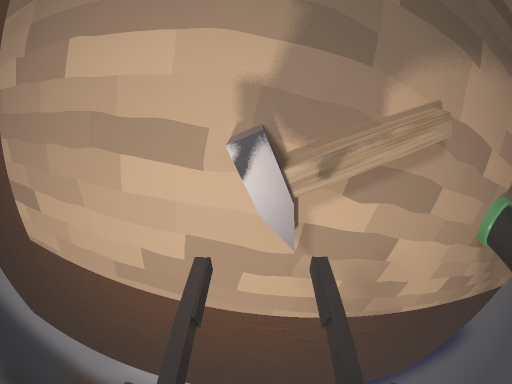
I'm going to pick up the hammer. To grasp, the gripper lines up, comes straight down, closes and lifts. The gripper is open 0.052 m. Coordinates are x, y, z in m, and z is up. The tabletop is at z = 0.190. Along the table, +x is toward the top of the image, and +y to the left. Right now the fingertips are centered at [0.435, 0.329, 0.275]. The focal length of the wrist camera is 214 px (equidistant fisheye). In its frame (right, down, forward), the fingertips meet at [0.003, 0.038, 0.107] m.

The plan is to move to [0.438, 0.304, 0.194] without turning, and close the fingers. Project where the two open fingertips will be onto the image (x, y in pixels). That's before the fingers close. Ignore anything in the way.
[260, 190] and [321, 190]

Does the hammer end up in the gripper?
No.

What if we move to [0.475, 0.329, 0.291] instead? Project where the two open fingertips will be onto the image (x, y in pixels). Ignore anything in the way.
[191, 217] and [334, 216]

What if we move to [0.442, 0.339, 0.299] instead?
[178, 287] and [300, 291]

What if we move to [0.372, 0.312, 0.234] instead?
[250, 279] and [310, 278]

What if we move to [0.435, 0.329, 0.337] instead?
[186, 379] and [334, 379]
